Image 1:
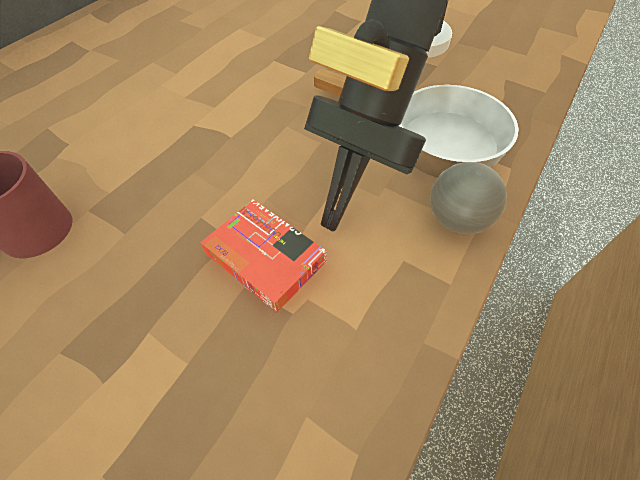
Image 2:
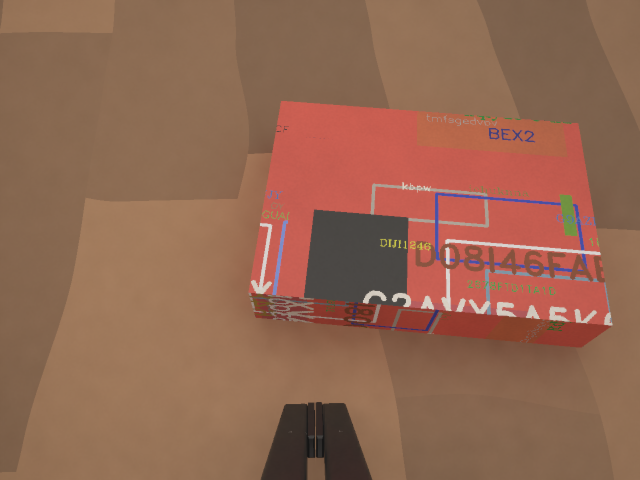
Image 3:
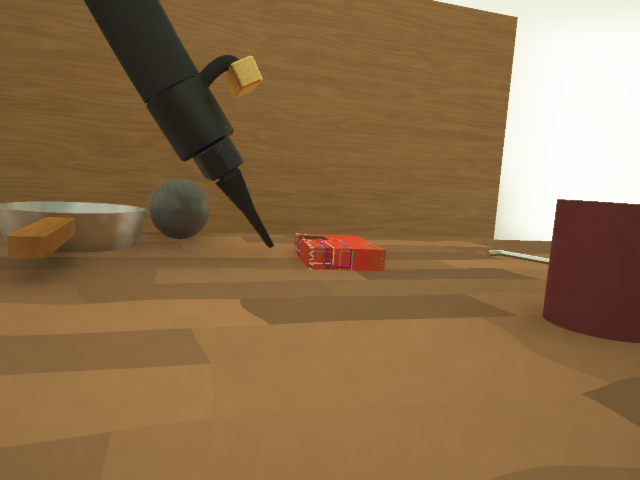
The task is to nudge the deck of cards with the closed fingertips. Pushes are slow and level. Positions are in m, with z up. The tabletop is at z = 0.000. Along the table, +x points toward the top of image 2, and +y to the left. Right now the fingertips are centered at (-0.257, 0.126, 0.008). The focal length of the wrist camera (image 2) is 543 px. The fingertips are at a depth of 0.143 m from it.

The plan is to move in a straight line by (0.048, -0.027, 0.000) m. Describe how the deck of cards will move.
It slides along with almost no turn.

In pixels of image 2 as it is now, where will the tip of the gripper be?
(404, 248)

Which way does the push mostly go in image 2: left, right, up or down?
up

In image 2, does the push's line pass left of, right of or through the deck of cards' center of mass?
Through it

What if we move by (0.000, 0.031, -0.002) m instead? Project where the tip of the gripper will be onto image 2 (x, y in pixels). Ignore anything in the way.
(197, 412)
